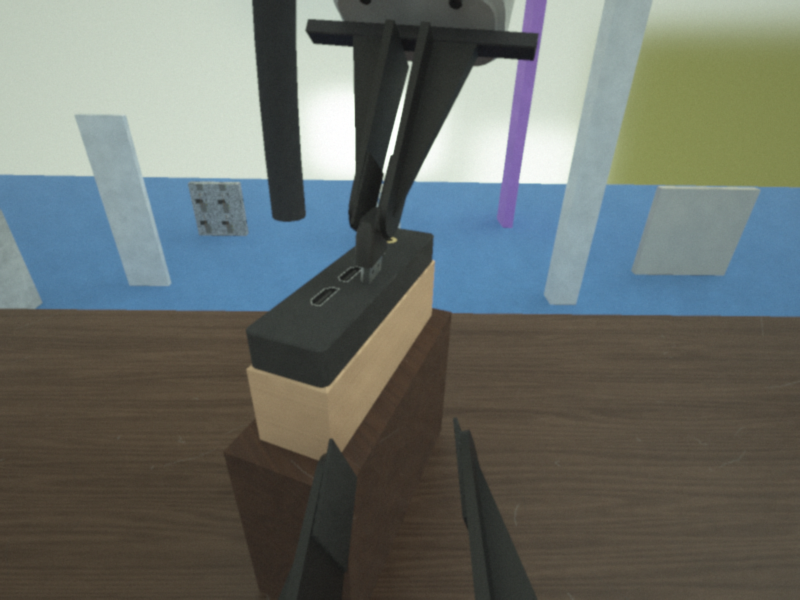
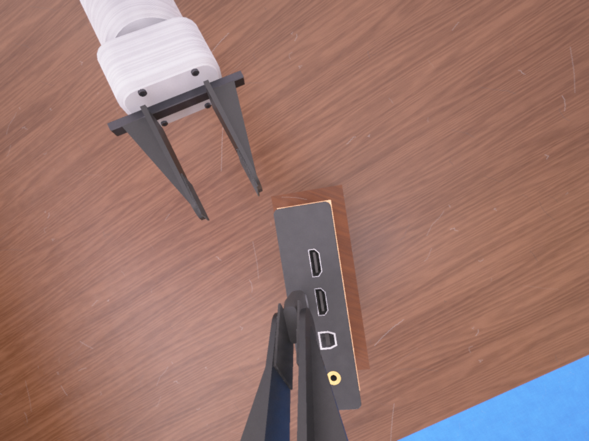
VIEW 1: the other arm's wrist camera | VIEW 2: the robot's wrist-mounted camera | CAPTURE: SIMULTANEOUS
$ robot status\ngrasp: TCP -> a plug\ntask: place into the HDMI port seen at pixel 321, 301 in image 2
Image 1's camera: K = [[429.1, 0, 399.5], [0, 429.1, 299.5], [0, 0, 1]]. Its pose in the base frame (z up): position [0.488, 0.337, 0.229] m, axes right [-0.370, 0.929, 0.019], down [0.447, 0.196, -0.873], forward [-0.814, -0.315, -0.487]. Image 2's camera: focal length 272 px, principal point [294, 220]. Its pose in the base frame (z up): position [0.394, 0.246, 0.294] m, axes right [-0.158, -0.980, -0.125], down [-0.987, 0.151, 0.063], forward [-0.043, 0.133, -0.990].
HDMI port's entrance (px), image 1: [349, 273]
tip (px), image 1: [369, 276]
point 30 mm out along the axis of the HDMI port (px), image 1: [346, 204]
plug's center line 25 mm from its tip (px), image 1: [373, 220]
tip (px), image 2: [304, 304]
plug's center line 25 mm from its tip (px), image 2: [294, 322]
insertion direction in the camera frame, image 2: [0.13, -0.06, 0.99]
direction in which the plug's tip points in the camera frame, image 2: [0.22, -0.04, 0.97]
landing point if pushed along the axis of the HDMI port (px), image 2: [304, 303]
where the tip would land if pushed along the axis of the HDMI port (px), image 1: [370, 277]
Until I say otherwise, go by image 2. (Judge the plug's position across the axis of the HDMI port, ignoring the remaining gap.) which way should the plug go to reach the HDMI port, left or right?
right
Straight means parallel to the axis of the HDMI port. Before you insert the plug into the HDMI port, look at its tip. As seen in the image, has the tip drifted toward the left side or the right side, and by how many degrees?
The right side, 6 degrees
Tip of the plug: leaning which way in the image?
Right
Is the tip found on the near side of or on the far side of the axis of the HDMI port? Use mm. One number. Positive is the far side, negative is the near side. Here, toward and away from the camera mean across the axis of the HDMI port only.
+2.9
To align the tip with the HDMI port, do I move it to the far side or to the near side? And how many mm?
near side, 2.9 mm
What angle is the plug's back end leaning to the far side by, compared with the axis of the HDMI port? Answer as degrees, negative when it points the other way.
0
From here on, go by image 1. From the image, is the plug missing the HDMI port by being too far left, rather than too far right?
No
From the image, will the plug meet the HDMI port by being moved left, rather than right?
Yes
